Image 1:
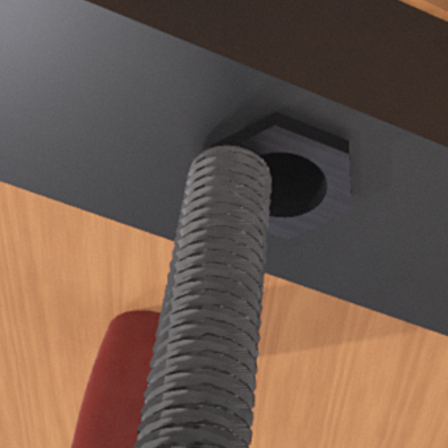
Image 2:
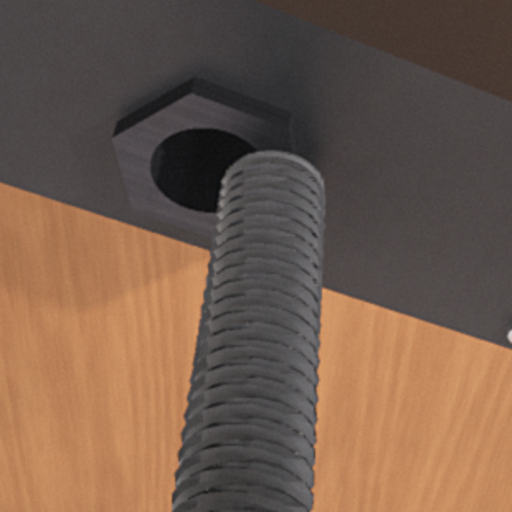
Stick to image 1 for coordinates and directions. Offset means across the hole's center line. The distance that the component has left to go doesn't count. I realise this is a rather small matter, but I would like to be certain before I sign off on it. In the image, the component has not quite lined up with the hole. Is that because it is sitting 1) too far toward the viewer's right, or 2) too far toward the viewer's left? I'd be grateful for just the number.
2
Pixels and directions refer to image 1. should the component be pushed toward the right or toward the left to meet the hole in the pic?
toward the right
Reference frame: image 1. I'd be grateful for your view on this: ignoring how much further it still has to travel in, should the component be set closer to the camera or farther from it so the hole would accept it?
farther
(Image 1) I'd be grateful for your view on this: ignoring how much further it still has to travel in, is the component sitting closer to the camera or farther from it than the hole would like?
closer
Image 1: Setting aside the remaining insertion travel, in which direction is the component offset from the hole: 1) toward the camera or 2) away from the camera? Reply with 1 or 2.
1
